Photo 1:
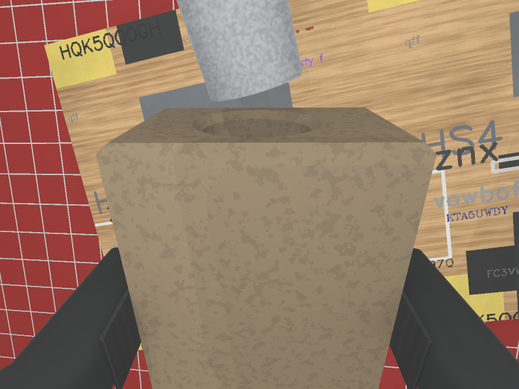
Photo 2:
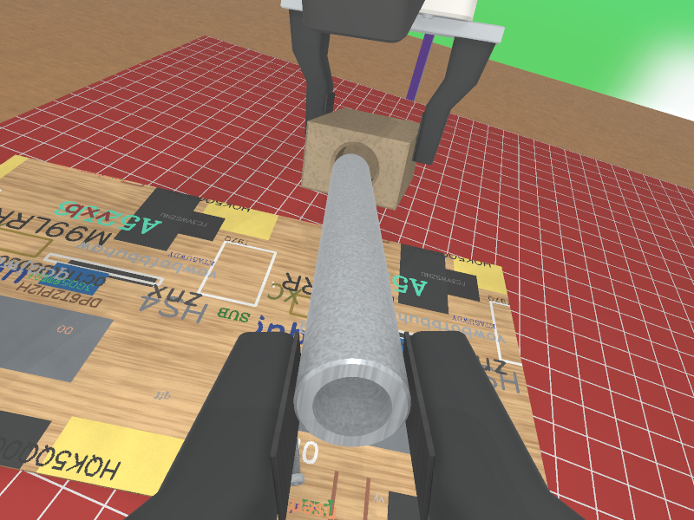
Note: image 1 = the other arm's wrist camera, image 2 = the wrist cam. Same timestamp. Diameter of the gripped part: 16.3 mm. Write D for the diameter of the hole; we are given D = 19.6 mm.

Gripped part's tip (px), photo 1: (255, 85)
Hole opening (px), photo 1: (256, 121)
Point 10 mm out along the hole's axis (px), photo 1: (256, 59)
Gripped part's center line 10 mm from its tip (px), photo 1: (238, 21)
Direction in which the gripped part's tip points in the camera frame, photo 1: [0.27, 0.85, 0.45]
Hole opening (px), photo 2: (354, 167)
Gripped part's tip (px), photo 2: (350, 172)
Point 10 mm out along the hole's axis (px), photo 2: (348, 173)
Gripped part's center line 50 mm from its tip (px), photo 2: (350, 210)
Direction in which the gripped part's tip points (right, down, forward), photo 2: [0.01, -0.43, 0.90]
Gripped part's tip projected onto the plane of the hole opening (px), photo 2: (354, 169)
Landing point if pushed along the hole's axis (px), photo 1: (256, 120)

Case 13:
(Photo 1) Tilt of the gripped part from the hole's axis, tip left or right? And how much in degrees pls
Right, 15.3°

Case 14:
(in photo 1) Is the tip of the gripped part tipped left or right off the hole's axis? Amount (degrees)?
Right, 15.3°

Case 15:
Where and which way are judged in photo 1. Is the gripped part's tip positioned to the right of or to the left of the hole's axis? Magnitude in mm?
Left, 0.1 mm

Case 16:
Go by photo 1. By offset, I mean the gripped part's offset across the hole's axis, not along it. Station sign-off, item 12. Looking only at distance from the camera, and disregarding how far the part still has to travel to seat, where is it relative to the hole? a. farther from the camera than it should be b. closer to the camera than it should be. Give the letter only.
a

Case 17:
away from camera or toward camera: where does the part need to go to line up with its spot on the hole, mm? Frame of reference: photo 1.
toward camera, 0.9 mm

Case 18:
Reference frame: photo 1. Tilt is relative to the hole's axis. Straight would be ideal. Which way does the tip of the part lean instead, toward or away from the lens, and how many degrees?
Away from the lens, 2.4°

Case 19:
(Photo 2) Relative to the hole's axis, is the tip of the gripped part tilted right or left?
Left
